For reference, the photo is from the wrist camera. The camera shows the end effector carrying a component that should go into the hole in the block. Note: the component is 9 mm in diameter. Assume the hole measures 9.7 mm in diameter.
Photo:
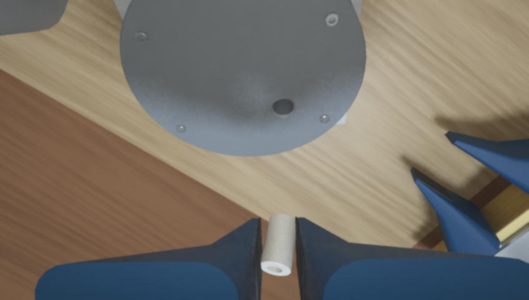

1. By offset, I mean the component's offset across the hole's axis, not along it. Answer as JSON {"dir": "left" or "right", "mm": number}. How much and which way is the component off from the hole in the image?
{"dir": "left", "mm": 1.9}

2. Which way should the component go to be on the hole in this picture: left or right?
right

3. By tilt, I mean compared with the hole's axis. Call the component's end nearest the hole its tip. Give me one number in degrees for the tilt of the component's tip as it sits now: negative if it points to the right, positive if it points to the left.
-12°

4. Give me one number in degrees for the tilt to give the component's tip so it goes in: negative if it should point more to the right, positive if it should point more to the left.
+12°

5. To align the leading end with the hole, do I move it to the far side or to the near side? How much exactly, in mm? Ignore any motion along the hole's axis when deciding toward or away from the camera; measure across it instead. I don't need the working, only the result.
Far side, 8.0 mm
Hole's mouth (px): (283, 108)
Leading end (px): (283, 221)
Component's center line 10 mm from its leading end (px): (278, 252)
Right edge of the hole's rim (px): (294, 108)
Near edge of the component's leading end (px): (283, 214)
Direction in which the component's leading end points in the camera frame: [0.22, -0.74, 0.64]
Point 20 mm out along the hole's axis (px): (285, 141)
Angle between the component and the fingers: 39 deg
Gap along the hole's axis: 60.9 mm
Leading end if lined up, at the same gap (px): (290, 232)
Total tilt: 12 deg
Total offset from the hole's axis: 8.3 mm
